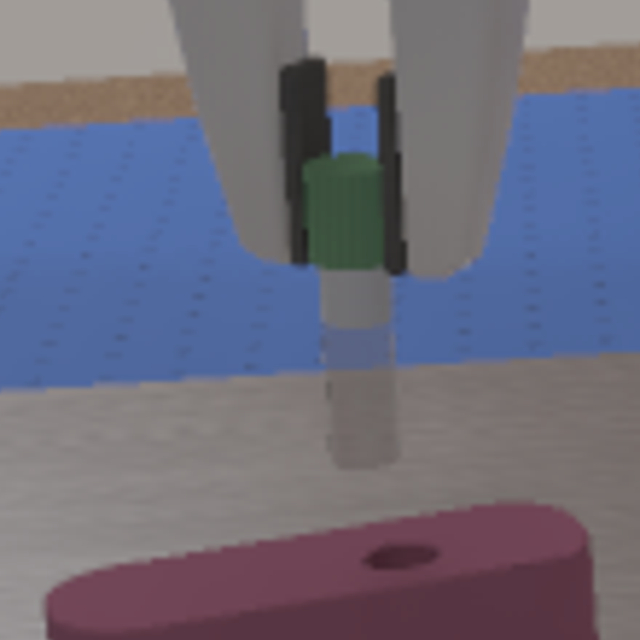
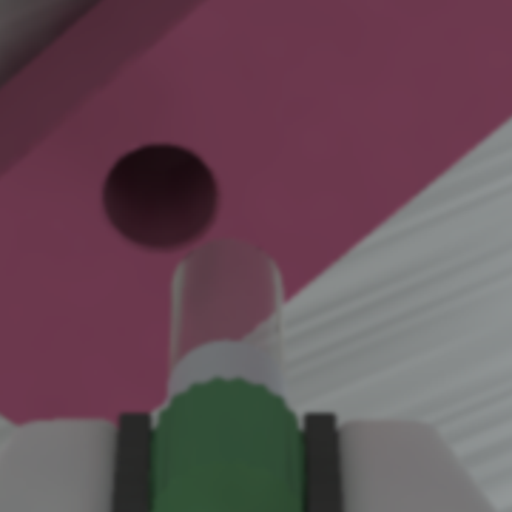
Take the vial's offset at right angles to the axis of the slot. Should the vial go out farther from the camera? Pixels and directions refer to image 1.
No
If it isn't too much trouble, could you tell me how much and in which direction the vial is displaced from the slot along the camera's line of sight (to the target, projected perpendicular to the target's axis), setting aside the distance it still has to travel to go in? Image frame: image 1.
4.5 mm away from the camera
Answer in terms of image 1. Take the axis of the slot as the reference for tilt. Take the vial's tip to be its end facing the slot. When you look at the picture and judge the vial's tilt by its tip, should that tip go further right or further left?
The tip should go further right.
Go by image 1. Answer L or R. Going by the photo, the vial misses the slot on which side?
L
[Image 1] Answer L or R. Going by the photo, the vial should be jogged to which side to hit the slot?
R
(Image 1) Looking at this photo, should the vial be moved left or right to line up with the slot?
It should be moved right.
